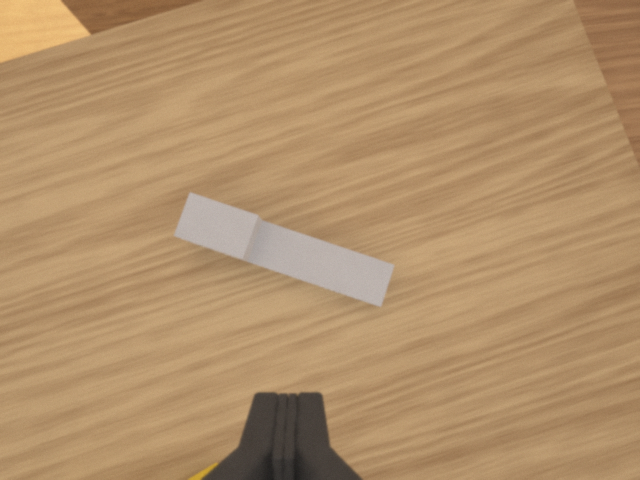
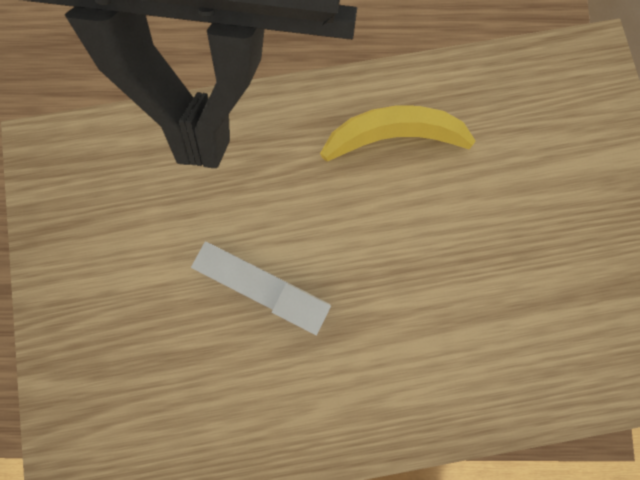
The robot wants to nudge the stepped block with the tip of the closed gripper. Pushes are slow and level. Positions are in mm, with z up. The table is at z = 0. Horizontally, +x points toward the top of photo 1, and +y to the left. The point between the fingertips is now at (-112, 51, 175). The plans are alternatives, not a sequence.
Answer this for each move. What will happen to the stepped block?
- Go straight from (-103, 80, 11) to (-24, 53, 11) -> It slides, and turns counterclockwise by about 45° (seen from above).
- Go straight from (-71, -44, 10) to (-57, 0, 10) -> It slides along with almost no turn.
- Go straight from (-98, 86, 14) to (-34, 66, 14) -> It slides, and turns counterclockwise by about 20° (seen from above).
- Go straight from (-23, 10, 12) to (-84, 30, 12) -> It slides, and turns clockwise by about 40° (seen from above).
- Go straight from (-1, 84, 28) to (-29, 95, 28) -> It slides, and turns counterclockwise by about 25° (seen from above).
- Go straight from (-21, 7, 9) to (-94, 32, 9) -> It slides, and turns clockwise by about 45° (seen from above).
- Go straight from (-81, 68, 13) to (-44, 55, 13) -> It slides, and turns counterclockwise by about 25° (seen from above).
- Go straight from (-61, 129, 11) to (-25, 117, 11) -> It slides, and turns clockwise by about 25° (seen from above).
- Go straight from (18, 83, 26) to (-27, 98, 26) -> It slides, and turns counterclockwise by about 25° (seen from above).
